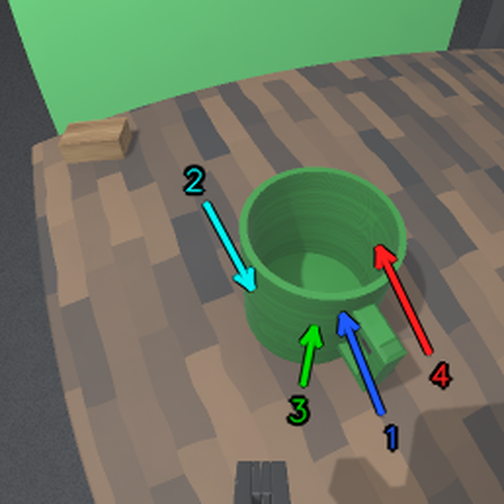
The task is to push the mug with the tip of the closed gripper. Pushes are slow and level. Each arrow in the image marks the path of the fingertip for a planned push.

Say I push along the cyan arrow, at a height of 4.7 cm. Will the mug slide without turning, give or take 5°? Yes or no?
No

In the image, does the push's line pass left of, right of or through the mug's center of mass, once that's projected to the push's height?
Left of it

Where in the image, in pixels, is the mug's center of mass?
[319, 285]

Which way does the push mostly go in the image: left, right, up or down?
down

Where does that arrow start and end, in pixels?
From [206, 204] to [251, 287]
